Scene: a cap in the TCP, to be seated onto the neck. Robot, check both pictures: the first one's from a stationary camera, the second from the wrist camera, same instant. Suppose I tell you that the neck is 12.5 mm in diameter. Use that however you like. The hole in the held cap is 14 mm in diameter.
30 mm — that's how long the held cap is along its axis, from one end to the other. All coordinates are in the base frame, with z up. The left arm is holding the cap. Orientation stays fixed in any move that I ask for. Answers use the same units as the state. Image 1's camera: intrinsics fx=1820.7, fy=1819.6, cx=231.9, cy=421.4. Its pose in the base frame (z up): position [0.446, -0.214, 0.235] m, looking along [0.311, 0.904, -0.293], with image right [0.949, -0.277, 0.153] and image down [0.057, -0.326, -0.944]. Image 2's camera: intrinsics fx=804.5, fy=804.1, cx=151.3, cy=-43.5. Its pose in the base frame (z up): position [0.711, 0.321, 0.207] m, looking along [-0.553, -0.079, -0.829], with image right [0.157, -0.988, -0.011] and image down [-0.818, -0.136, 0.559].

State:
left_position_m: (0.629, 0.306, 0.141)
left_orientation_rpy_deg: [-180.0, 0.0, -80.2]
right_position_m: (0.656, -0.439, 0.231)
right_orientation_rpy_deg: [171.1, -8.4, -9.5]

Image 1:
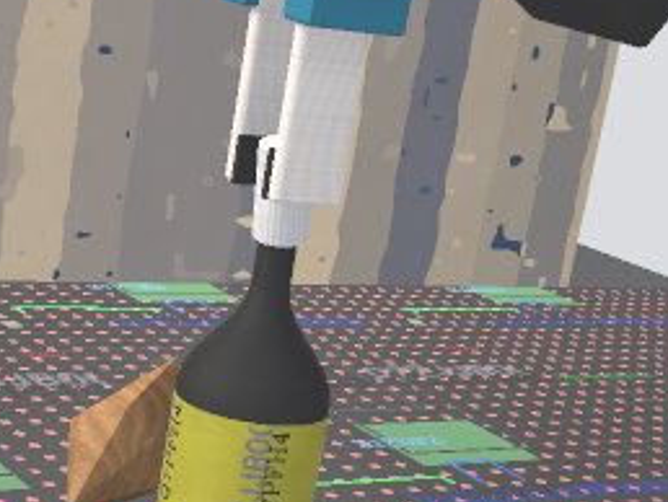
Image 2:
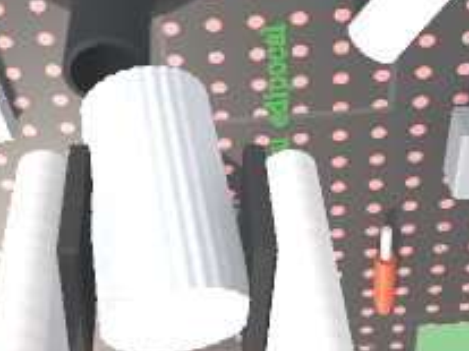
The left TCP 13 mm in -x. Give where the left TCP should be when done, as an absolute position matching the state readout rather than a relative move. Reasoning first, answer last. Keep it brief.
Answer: Now at (0.629, 0.306, 0.141)
Move by (-0.013, 0.000, 0.000)
x: 0.629 - 0.013 = 0.616
y: 0.306 + 0.000 = 0.306
z: 0.141 + 0.000 = 0.141
Answer: (0.616, 0.306, 0.141)
